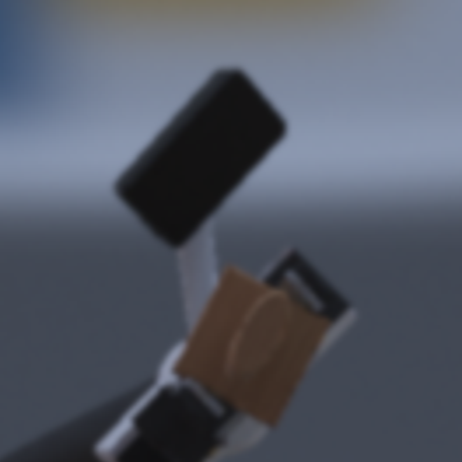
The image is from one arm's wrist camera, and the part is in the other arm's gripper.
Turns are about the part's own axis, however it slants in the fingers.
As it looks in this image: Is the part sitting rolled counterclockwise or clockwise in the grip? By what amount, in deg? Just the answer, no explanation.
16° counterclockwise
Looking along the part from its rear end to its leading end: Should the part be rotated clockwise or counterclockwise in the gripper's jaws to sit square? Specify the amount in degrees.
16° counterclockwise
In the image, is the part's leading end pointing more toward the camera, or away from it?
toward
